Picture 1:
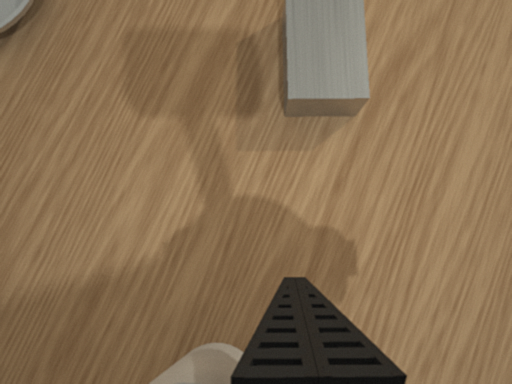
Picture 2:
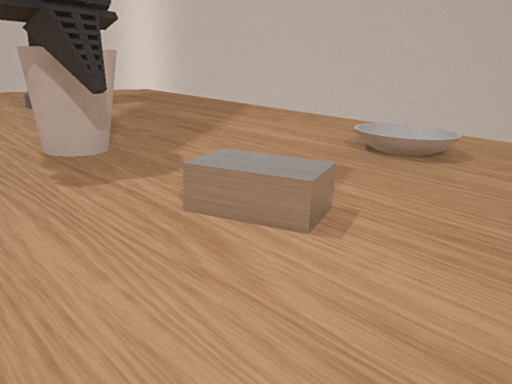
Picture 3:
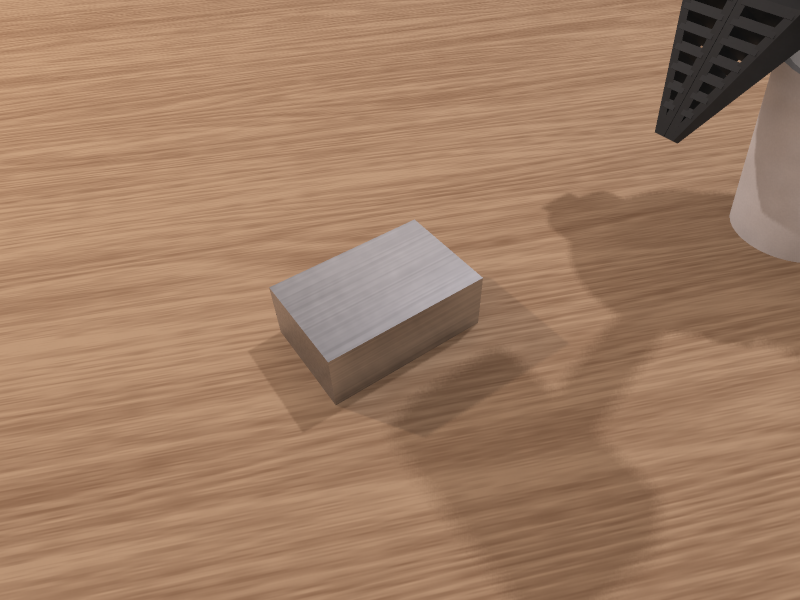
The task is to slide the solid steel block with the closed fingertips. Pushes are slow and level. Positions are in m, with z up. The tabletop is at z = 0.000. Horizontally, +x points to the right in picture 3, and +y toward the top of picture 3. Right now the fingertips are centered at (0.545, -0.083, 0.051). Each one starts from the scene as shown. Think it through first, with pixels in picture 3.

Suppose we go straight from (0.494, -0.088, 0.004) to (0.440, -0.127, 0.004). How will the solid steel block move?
Center of mass: (377, 305)
Path: (522, 238) to (404, 304)
Looking along the push, its line passes 0.001 m right of the center of mass.
That leaves almost no lever to turn it.
Answer: It slides along with almost no turn.

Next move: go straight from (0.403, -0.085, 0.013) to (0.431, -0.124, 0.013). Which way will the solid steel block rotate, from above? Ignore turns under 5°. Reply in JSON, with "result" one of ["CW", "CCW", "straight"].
Center of mass: (377, 305)
Path: (319, 223) to (379, 284)
Looking along the push, its line passes 0.007 m left of the center of mass.
Pushing on the left turns it clockwise.
Answer: {"result": "CW"}

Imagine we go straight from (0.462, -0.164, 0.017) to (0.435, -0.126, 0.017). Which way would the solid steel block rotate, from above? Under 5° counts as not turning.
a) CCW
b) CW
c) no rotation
Center of mass: (377, 305)
Path: (466, 356) to (391, 281)
Looking along the push, its line passes 0.009 m right of the center of mass.
Pushing on the right turns it counterclockwise.
Answer: a
